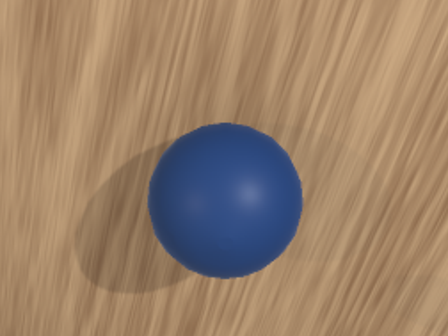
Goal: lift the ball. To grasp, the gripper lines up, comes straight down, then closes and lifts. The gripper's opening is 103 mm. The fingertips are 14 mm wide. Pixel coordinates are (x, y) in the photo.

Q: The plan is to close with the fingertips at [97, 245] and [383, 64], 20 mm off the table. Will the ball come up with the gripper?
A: Yes.
